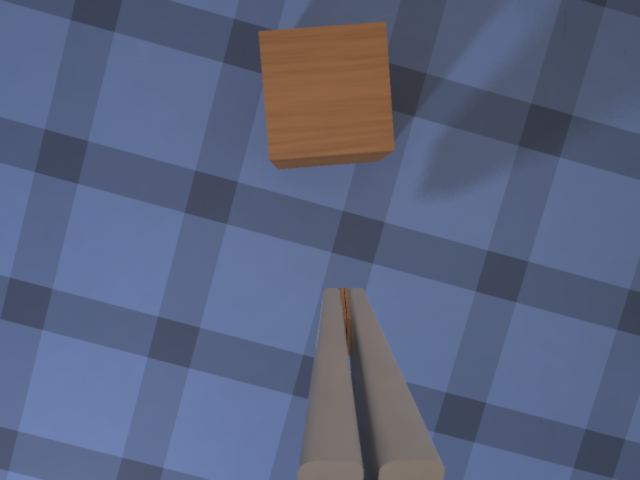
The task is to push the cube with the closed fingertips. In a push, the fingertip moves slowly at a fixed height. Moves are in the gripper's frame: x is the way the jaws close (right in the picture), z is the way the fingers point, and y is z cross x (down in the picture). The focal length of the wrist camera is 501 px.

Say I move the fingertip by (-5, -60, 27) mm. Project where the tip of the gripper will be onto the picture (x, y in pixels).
(326, 99)

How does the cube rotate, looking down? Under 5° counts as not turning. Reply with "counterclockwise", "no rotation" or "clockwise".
no rotation
